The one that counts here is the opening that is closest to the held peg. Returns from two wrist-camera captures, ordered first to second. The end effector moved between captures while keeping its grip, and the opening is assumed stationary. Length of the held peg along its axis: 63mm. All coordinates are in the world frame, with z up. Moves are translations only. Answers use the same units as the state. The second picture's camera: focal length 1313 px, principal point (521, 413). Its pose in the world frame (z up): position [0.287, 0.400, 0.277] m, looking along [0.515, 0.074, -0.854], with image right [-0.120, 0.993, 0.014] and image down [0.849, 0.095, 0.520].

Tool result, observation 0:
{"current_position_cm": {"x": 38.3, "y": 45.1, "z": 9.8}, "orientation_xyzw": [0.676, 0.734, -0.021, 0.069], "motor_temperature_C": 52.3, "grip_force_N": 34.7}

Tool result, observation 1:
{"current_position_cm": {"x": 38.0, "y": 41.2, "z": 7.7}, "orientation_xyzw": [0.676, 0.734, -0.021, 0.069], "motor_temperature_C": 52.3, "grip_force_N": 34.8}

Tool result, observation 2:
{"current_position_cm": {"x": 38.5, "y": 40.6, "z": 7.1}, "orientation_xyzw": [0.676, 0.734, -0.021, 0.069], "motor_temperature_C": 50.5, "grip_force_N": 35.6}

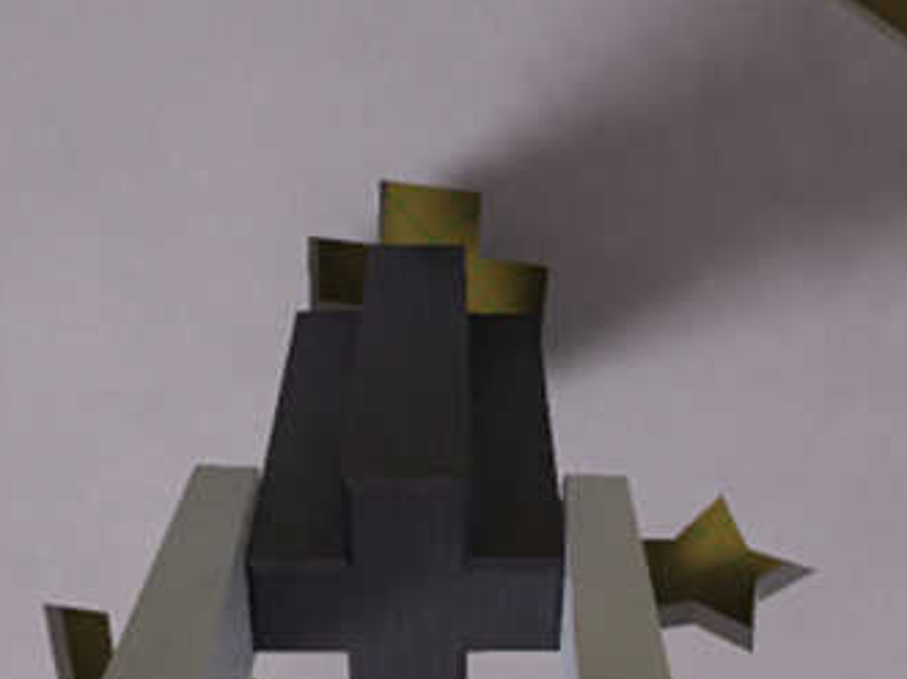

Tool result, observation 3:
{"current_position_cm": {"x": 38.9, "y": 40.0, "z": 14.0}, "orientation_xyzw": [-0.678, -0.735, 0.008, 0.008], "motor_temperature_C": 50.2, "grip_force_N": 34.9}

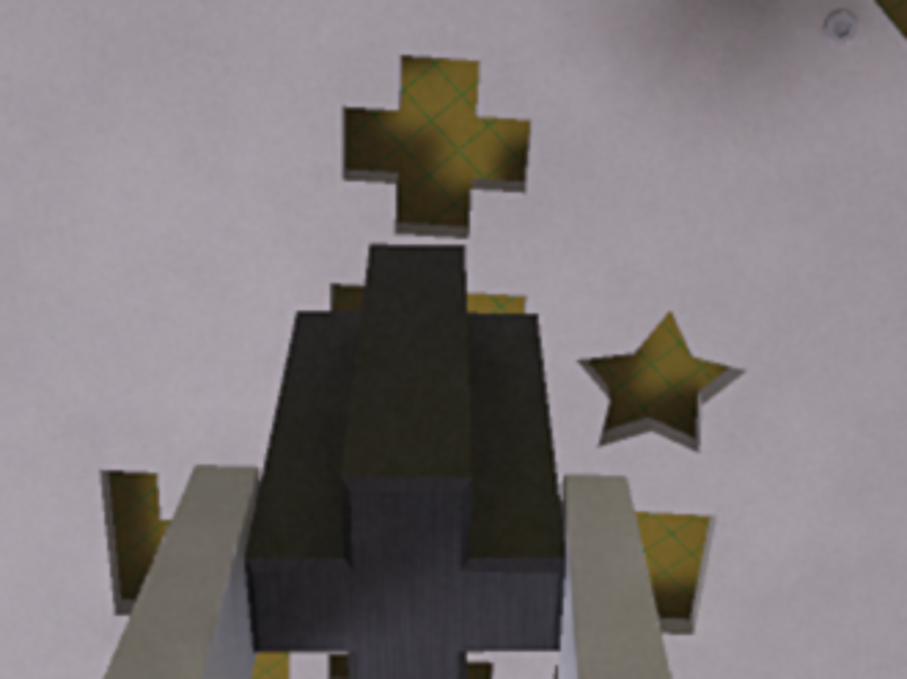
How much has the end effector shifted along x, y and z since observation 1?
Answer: {"x": 0.9, "y": -1.2, "z": 6.3}
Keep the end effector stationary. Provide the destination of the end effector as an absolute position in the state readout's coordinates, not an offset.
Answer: {"x": 38.9, "y": 40.0, "z": 14.0}
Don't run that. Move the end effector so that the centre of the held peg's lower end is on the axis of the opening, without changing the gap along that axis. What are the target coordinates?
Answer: {"x": 38.5, "y": 39.9, "z": 14.0}
